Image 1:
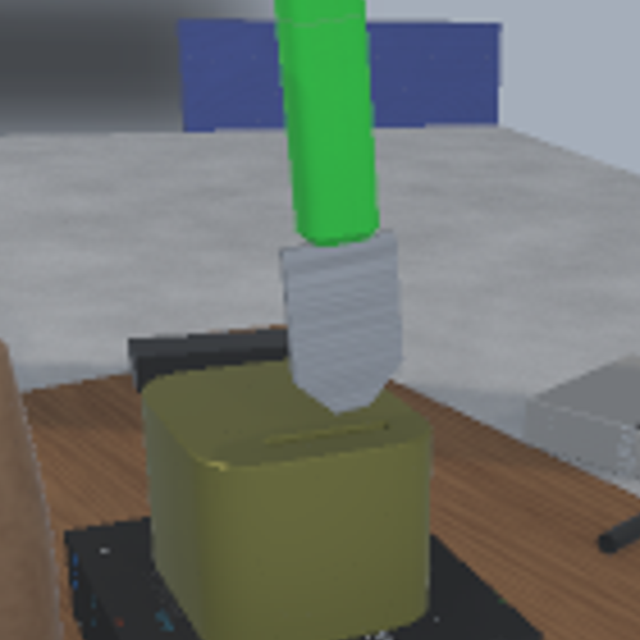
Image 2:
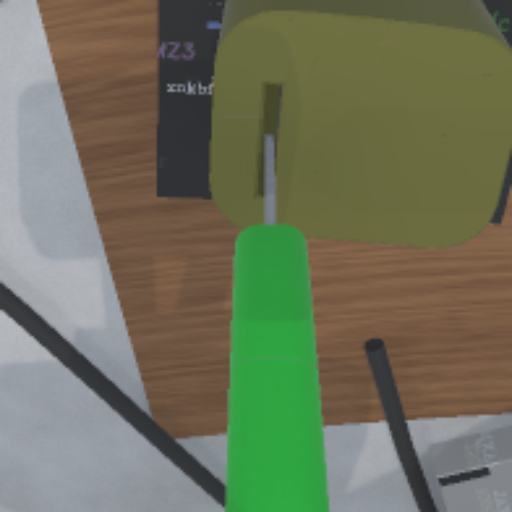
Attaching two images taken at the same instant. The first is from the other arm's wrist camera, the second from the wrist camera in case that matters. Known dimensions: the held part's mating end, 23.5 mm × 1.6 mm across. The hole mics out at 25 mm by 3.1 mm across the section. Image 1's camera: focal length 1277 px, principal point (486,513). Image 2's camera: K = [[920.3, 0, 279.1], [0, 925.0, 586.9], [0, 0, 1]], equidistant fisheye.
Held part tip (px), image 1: (352,408)
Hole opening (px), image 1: (329,433)
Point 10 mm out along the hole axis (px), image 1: (328,384)
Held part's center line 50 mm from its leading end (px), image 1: (331,150)
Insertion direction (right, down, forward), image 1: [-0.04, 0.91, 0.42]
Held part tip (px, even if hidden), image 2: (268,175)
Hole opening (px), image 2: (269,143)
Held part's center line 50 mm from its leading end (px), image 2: (272,311)
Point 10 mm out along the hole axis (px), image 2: (268,166)
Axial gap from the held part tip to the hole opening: 4.3 mm
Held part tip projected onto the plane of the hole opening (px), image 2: (269,166)
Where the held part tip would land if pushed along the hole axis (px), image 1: (352,429)

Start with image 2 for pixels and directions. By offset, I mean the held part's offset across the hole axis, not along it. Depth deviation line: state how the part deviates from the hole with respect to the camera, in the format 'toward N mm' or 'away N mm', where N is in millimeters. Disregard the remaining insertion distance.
away 5.0 mm

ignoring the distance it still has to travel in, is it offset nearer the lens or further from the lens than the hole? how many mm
further from the lens, 5.0 mm

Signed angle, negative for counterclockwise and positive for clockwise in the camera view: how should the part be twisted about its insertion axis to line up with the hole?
4°

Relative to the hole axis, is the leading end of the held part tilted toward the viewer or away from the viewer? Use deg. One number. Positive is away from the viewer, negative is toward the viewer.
4

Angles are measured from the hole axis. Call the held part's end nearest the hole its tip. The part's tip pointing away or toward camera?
away

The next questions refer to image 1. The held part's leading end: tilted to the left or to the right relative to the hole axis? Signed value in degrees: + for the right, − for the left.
4

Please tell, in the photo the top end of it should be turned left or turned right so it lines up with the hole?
right
